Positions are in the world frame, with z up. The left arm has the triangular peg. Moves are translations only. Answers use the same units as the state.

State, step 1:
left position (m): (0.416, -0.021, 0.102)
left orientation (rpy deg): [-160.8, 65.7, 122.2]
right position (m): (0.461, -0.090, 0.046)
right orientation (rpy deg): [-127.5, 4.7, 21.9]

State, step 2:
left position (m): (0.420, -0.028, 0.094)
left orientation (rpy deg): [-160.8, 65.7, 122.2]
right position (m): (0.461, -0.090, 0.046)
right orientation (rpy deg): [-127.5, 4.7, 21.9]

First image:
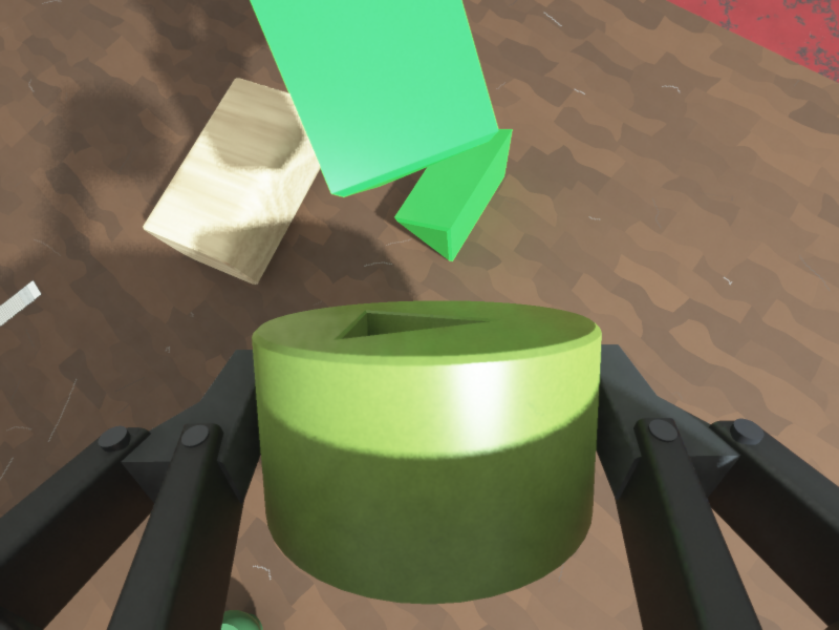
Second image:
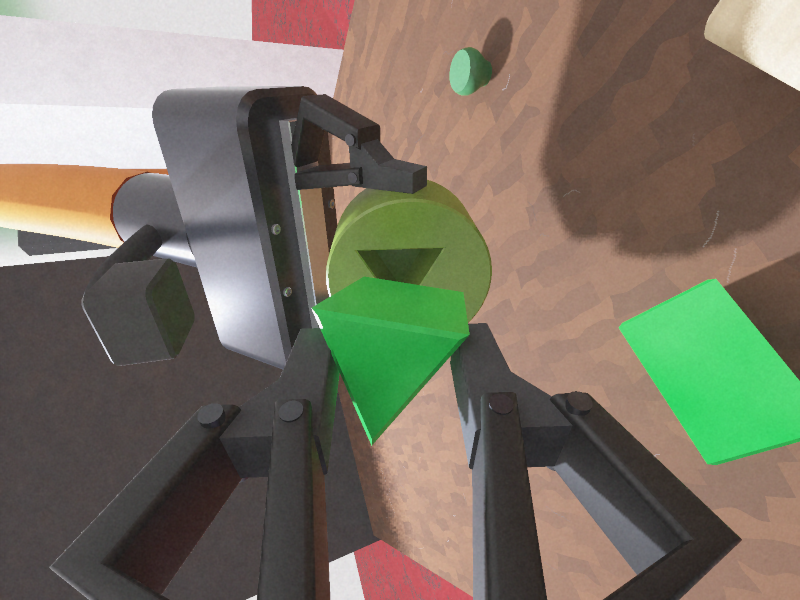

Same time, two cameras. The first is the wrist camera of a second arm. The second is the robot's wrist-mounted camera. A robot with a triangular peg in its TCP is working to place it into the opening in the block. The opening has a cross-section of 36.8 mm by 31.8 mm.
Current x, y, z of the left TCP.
(0.420, -0.028, 0.094)

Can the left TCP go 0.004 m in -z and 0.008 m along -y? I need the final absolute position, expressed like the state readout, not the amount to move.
(0.420, -0.036, 0.090)

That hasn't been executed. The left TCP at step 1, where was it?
(0.416, -0.021, 0.102)
